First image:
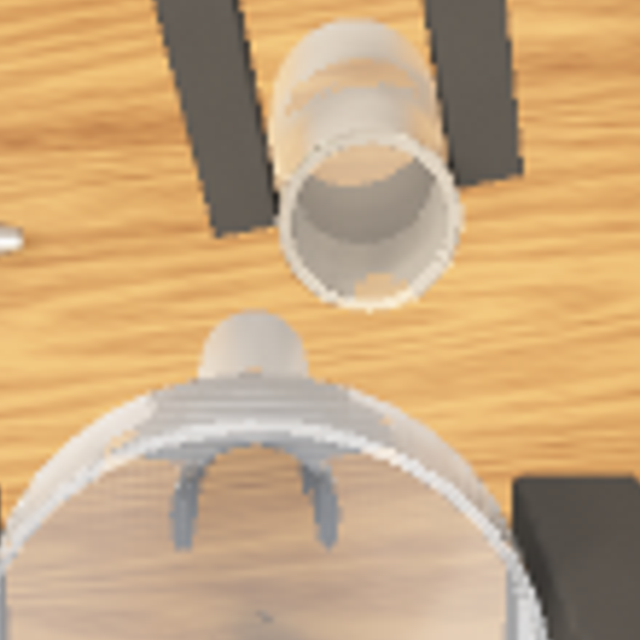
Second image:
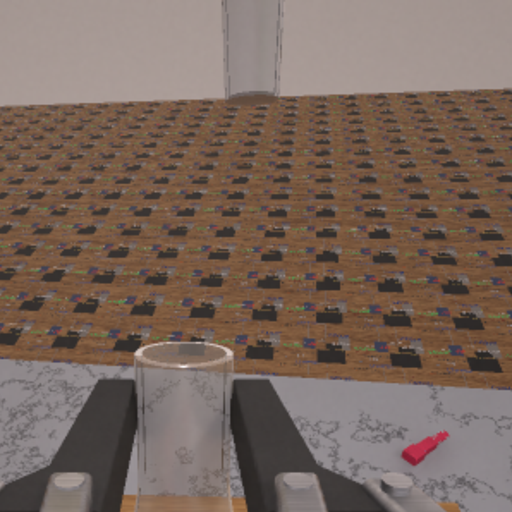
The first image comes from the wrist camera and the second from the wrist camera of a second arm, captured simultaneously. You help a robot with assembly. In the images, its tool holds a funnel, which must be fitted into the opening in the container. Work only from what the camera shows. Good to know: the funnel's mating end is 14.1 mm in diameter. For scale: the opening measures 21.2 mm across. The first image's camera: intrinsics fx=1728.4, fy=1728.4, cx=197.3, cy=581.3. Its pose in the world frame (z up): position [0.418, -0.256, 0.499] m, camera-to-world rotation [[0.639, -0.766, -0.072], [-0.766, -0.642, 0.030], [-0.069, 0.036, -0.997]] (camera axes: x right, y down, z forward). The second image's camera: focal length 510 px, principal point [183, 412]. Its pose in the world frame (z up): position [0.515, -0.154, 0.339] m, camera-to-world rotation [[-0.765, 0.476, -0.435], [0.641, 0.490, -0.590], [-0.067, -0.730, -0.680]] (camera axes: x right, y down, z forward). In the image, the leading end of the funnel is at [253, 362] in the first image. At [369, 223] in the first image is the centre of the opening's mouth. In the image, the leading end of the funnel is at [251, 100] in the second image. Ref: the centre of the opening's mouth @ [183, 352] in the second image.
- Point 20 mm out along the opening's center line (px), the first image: [374, 259]
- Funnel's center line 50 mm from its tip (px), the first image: [254, 535]
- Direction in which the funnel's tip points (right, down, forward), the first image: [0.03, -0.40, 0.92]
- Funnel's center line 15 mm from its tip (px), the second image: [252, 13]
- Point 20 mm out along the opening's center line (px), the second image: [183, 269]
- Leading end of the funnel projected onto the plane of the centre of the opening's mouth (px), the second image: [241, 352]
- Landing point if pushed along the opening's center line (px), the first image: [265, 243]
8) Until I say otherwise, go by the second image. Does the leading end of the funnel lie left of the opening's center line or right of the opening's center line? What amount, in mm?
Right, 14 mm
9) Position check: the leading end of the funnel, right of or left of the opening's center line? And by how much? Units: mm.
Right, 14 mm
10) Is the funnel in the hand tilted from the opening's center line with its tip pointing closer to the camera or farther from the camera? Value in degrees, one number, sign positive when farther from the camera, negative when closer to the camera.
+1
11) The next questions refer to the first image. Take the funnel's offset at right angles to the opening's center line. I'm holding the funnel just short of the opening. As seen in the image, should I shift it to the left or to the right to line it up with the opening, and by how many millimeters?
To the right, 14 mm
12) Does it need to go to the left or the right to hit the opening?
right
